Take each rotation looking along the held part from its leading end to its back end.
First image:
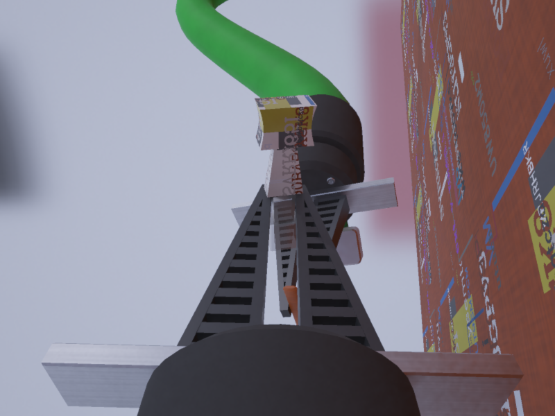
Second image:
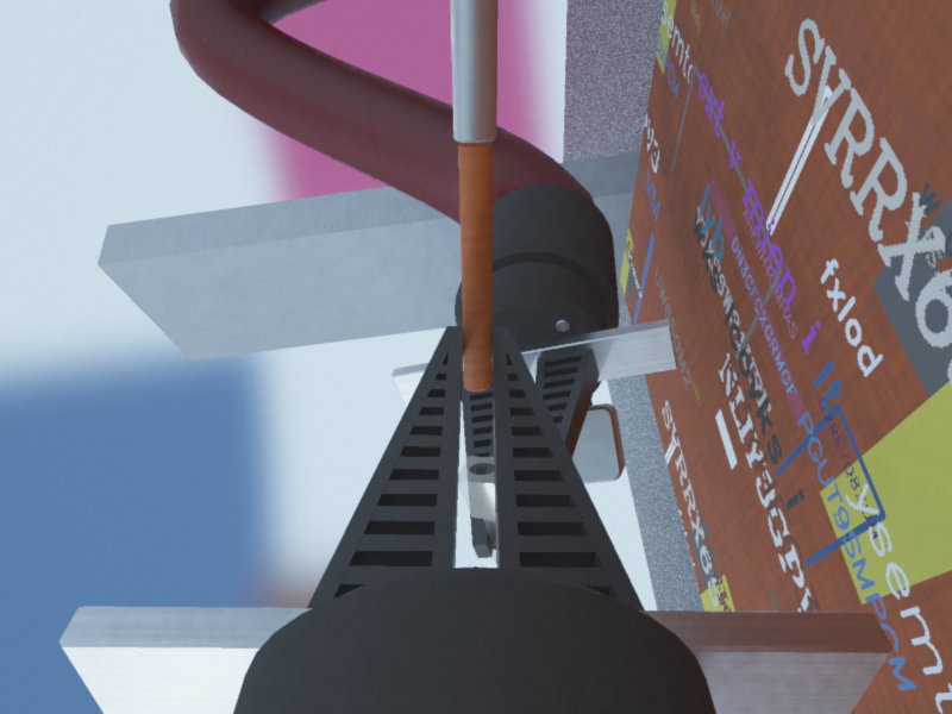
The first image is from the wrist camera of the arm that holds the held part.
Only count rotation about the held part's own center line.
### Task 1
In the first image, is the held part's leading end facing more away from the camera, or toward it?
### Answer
away

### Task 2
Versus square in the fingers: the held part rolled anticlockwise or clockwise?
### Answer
clockwise

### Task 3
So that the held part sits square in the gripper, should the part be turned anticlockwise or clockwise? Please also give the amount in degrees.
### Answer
anticlockwise, 13 deg
